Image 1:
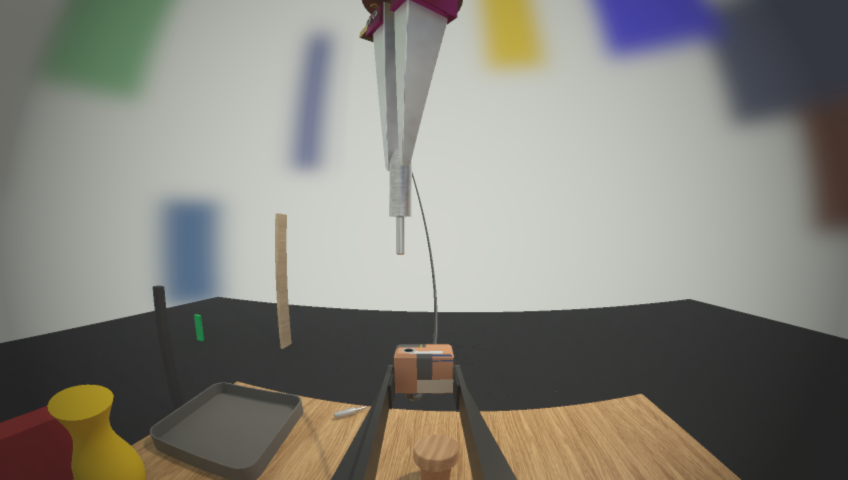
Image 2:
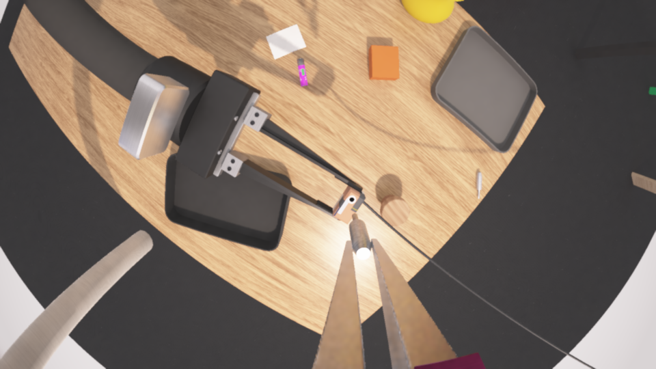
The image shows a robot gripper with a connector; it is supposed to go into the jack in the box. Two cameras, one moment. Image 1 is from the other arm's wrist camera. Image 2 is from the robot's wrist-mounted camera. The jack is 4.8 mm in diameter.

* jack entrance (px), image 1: (408, 350)
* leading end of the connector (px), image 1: (400, 254)
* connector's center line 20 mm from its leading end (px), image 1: (400, 212)
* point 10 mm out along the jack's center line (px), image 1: (408, 332)
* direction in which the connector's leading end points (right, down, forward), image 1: [0.00, 1.00, 0.00]
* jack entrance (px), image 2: (351, 199)
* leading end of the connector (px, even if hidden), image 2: (354, 215)
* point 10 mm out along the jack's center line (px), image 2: (352, 203)
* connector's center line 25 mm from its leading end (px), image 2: (358, 231)
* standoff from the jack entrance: 48.9 mm
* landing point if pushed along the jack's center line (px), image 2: (351, 194)
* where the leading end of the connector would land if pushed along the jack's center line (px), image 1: (401, 352)
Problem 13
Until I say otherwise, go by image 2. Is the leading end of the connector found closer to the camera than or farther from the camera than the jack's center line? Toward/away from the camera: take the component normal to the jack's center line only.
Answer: closer
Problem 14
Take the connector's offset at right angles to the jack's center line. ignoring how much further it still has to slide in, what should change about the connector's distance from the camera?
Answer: make it farther
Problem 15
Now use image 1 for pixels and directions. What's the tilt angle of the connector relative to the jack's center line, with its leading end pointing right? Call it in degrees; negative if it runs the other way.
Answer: 0
